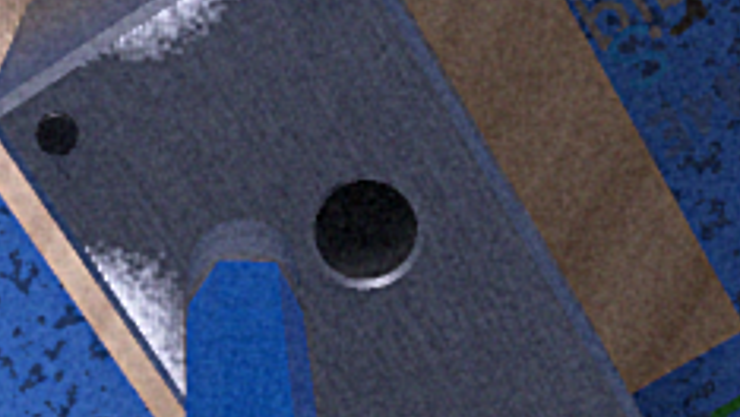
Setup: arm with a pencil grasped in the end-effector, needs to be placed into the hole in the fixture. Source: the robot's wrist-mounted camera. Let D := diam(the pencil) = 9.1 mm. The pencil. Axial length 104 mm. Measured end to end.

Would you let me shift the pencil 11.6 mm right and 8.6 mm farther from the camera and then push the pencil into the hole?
Yes. It's already straight, so go ahead.
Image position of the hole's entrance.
(366, 232)
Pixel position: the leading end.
(242, 268)
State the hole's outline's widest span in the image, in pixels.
104 px
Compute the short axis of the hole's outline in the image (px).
99 px
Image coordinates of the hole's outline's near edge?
(358, 182)
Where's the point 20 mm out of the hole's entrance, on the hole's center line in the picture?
(382, 293)
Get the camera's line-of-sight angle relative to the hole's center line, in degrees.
16°
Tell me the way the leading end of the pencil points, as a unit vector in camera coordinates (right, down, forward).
[0.00, -0.43, 0.90]
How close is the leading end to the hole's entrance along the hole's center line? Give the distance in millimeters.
33.1 mm
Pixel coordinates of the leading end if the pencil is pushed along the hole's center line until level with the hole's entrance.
(236, 170)
